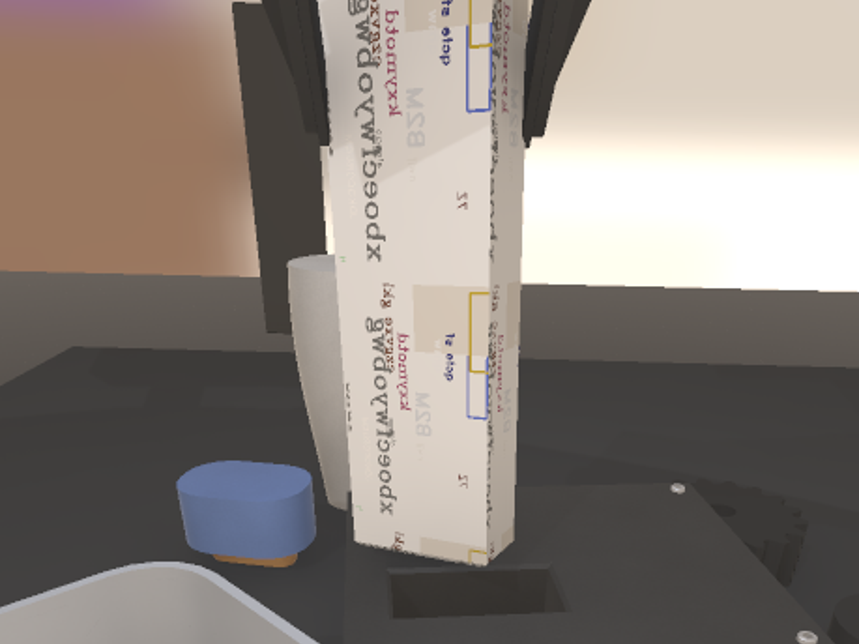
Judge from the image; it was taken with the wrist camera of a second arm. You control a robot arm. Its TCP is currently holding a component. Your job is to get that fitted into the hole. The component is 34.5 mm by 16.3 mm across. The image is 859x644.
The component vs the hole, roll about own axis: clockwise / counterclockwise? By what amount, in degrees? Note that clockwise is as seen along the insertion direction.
clockwise, 31.8°
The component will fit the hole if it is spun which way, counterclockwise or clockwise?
counterclockwise
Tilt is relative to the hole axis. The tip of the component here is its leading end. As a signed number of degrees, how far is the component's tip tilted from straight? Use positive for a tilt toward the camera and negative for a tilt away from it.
+5.2°
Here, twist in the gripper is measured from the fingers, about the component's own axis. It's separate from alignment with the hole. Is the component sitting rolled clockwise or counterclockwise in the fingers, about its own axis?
clockwise
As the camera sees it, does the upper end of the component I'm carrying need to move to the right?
Yes
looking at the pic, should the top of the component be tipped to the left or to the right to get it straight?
right
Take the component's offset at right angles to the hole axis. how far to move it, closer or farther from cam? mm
closer, 11.4 mm
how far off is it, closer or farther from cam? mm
farther, 11.4 mm
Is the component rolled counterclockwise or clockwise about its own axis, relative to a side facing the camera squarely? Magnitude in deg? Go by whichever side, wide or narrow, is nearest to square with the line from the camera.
clockwise, 27.6°
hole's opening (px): (475, 589)
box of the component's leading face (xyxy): [362, 526, 506, 567]
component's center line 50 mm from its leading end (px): (429, 326)
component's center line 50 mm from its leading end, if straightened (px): (435, 330)
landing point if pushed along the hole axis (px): (434, 564)
